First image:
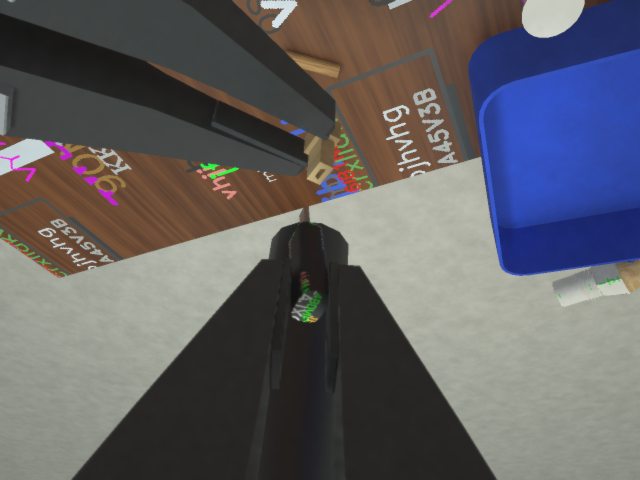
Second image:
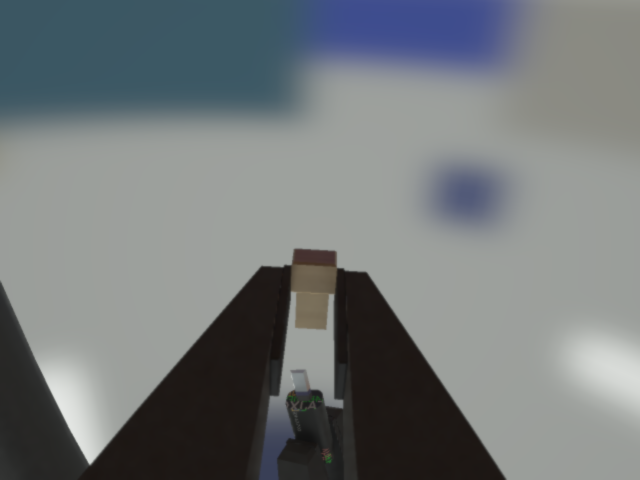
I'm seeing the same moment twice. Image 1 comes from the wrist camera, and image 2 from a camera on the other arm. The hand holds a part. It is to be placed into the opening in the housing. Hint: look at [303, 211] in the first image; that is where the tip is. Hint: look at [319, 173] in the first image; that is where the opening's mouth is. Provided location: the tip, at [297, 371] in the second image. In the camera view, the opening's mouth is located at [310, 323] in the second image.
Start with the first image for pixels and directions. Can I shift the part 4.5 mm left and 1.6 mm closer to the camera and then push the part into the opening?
Not yet. That move goes the wrong way. Tilt the part's rear end 6.1° left and 10.2° farther from the camera, pivoting on its tip. Roll it 5.7° clockwise, as seen from its rear end. Move the part 4.5 mm right and 1.6 mm closer to the camera. Then guide it straight in.

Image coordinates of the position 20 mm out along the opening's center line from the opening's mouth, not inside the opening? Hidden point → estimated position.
[317, 217]

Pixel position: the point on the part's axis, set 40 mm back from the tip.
[310, 304]

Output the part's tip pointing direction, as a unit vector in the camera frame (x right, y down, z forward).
[-0.08, -0.67, 0.73]

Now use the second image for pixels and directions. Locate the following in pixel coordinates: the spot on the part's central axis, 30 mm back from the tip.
[312, 433]

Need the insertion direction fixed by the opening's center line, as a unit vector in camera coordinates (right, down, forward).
[0.06, -0.86, -0.51]

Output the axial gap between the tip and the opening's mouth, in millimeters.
16.8 mm

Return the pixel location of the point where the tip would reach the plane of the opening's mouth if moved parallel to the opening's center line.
[299, 329]

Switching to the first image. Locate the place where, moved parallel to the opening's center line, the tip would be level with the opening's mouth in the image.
[306, 175]
